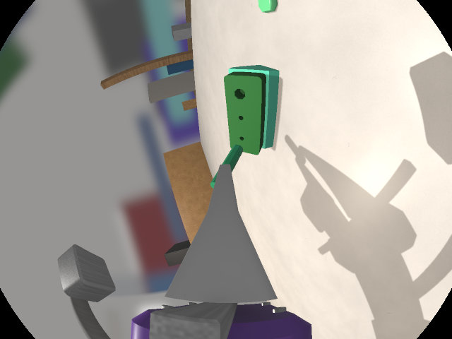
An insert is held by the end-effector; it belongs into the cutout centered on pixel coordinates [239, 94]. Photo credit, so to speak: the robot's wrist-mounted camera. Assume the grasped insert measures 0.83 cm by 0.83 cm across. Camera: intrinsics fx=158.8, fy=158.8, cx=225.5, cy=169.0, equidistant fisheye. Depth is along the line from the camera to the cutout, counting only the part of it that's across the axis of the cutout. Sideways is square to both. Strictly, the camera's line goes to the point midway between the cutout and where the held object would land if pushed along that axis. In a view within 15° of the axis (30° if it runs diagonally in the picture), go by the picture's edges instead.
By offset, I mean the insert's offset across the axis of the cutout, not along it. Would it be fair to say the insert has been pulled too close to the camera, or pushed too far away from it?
pushed

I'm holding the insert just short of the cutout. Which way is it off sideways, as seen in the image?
Right.

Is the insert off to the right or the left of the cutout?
It's off to the right.
